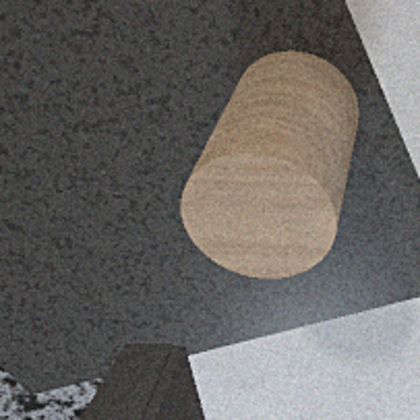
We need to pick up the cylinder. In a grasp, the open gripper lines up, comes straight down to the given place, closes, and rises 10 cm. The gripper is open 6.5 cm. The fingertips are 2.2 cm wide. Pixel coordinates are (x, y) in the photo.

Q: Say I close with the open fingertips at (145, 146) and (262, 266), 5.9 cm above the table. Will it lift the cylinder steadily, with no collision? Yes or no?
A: No
